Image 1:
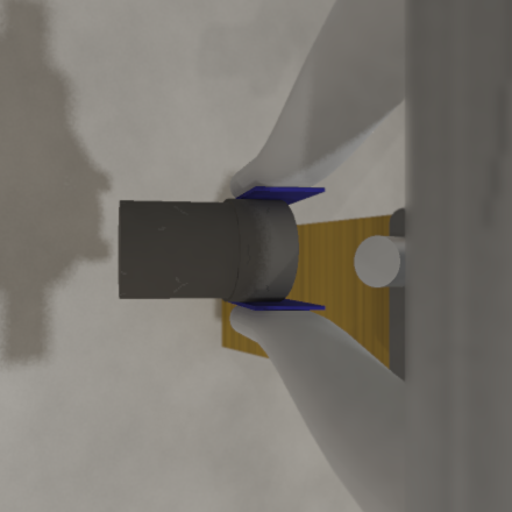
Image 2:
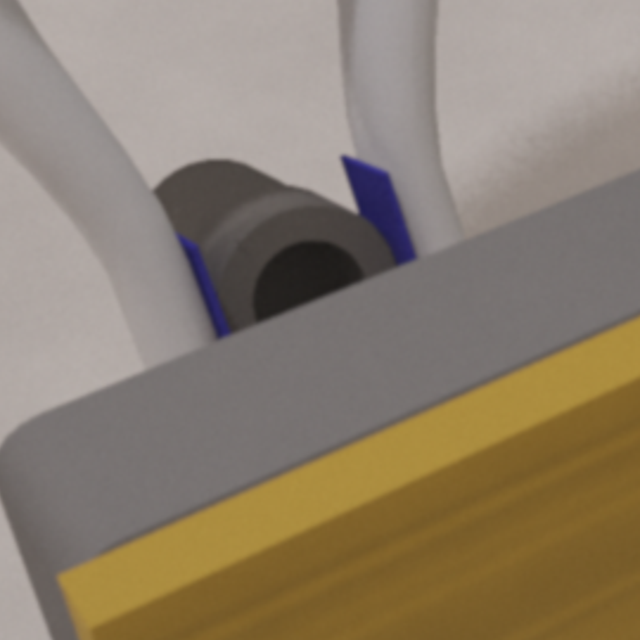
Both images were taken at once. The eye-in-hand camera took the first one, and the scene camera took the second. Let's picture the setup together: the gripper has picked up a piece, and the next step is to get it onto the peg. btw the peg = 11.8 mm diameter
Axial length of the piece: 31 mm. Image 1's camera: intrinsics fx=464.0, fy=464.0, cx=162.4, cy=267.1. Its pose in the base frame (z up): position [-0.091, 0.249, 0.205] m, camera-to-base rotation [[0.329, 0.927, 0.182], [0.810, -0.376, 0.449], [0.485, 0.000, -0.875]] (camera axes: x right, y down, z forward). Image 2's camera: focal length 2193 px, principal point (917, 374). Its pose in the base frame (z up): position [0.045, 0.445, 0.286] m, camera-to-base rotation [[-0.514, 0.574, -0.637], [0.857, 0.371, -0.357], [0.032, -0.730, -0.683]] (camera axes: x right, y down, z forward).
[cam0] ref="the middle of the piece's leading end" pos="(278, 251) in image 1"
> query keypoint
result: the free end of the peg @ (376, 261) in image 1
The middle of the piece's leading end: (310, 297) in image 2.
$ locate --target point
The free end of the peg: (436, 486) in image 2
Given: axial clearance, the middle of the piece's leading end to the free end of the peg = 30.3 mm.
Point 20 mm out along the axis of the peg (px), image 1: (312, 260)
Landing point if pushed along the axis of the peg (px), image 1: (380, 253)
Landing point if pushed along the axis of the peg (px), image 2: (452, 471)
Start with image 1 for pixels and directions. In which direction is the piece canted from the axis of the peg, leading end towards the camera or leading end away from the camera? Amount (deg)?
22 deg towards
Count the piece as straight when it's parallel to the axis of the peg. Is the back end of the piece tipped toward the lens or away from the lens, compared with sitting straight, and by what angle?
Away from the lens, 22°
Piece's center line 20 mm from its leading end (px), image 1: (176, 250)
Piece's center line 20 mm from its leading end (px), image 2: (247, 257)
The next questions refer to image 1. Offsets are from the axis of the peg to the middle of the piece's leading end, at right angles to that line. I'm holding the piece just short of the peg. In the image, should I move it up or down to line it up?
down
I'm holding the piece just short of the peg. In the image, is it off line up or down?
up
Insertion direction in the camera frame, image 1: [0.87, 0.00, 0.48]
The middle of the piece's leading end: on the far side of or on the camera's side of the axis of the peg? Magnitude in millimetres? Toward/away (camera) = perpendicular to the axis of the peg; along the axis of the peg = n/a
0.9 mm to the camera's side
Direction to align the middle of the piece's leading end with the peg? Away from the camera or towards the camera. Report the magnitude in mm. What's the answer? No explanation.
0.9 mm away
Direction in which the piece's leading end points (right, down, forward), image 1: [0.99, 0.00, 0.12]
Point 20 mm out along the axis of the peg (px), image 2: (341, 367)
